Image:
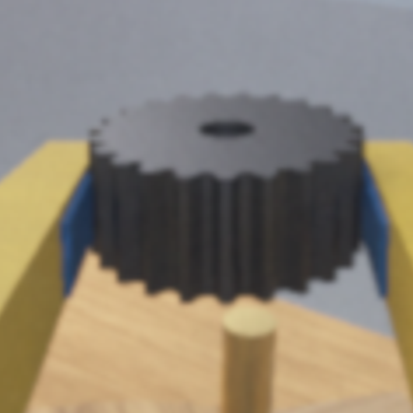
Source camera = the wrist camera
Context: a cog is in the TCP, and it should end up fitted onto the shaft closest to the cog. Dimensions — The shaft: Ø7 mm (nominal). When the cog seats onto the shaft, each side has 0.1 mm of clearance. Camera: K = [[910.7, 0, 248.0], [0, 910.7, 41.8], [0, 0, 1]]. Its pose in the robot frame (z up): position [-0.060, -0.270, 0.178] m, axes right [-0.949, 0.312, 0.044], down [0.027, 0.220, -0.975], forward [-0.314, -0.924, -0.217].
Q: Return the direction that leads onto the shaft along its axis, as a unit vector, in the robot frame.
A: [0.00, 0.00, -1.00]
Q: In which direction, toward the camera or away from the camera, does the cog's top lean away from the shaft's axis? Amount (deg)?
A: 0°
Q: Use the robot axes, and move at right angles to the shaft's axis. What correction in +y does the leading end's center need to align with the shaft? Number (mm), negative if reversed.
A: 1.0
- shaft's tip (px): (250, 321)
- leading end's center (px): (227, 240)
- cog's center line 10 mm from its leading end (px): (226, 165)
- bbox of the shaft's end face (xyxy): [223, 307, 276, 335]
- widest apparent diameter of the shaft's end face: 54 px
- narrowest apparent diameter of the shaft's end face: 28 px
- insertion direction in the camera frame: [-0.04, 0.98, 0.22]
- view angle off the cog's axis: 65°
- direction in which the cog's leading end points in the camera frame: [0.00, 0.98, 0.21]
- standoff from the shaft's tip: 11.2 mm
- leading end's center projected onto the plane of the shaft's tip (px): (223, 320)
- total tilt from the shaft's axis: 3°
